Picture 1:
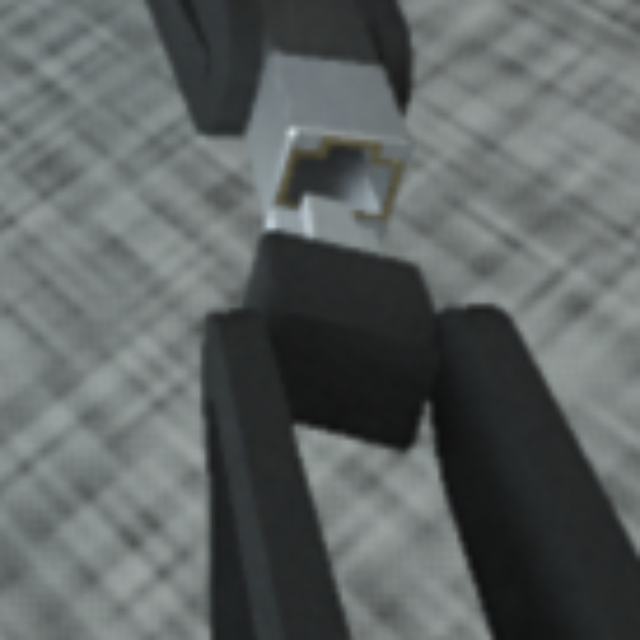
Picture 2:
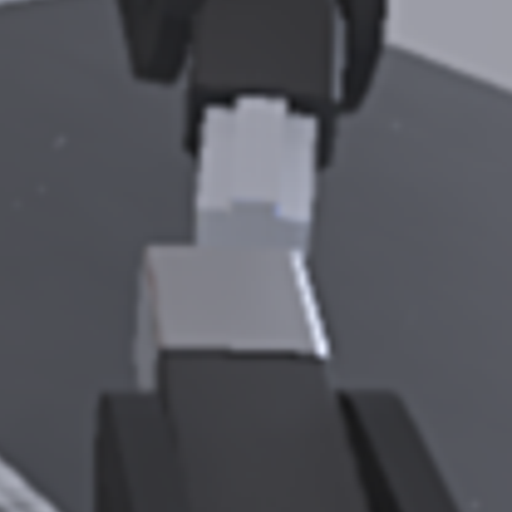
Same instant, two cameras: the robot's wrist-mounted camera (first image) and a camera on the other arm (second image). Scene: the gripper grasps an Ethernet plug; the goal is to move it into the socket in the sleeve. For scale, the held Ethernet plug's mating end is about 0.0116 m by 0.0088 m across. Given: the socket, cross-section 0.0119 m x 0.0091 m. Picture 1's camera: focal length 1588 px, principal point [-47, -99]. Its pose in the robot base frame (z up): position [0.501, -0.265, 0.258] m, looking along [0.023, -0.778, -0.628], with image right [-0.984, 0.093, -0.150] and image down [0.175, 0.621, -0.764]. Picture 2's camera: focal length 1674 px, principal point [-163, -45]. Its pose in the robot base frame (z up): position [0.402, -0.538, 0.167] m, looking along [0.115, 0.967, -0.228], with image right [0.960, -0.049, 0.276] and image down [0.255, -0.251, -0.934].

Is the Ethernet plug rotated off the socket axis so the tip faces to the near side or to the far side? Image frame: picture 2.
far side
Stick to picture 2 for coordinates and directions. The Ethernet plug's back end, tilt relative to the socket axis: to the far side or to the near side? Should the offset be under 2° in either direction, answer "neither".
near side
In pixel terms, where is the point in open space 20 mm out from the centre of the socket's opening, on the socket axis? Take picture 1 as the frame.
[376, 298]
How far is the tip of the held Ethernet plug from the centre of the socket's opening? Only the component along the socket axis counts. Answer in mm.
12.1 mm
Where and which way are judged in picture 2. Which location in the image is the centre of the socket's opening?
[214, 305]
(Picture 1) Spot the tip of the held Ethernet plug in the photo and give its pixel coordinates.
[315, 243]
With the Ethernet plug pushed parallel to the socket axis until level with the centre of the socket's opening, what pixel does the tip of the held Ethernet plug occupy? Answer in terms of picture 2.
[268, 305]
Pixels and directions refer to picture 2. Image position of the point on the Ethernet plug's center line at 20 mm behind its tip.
[261, 99]
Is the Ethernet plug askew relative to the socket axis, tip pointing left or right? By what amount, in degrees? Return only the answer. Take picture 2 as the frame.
13° left
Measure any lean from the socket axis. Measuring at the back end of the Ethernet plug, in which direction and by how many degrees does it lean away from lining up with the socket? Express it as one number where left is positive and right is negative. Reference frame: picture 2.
-13°
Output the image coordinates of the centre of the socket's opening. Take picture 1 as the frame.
[339, 184]
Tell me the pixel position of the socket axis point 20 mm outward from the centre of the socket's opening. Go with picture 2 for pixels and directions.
[193, 194]
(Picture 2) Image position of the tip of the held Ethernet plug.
[251, 235]
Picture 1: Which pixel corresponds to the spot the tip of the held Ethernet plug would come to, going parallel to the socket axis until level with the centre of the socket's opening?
[296, 177]
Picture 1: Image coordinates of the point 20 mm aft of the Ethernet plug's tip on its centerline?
[332, 317]
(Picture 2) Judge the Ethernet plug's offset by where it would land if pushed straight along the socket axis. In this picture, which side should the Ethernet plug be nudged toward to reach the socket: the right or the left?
It should be nudged toward the left.
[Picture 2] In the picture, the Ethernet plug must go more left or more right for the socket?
More left
